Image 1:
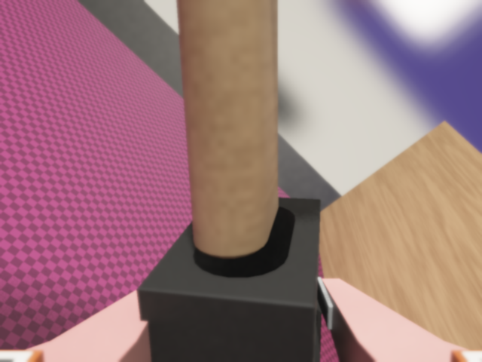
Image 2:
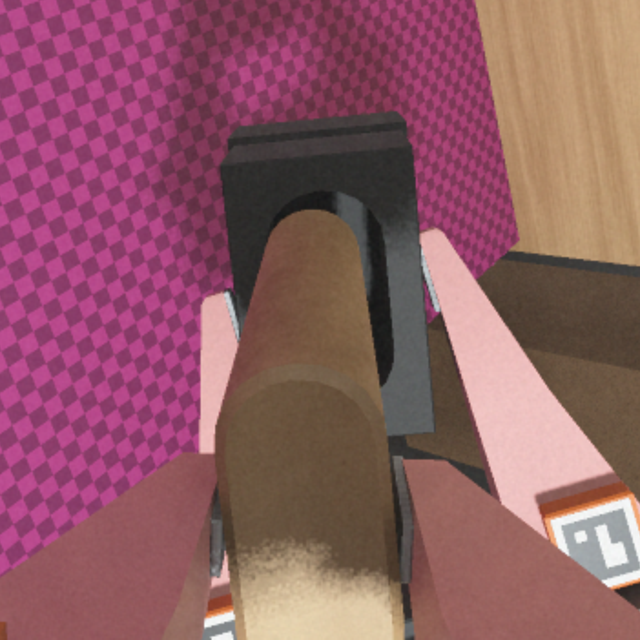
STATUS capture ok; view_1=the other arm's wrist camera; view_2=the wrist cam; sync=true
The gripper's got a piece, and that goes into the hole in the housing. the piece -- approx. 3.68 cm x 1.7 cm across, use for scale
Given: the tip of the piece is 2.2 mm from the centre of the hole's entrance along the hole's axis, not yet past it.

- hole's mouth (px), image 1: (249, 233)
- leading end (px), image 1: (240, 224)
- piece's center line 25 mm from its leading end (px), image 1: (237, 127)
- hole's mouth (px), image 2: (330, 302)
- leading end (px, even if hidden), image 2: (318, 306)
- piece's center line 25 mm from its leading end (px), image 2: (316, 352)
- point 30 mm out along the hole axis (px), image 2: (330, 356)
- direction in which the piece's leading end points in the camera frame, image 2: [0.01, -0.17, 0.99]
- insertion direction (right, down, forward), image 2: [0.01, -0.17, 0.99]
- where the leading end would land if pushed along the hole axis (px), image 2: (318, 303)
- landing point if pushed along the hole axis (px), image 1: (240, 232)
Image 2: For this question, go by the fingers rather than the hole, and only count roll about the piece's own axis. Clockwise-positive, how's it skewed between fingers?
-7°
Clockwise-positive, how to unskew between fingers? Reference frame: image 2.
+7°
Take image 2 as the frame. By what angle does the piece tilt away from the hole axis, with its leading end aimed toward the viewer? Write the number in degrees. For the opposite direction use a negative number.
0
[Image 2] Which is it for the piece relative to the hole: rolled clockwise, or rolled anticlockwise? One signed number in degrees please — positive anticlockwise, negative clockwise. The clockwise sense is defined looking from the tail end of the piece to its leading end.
0
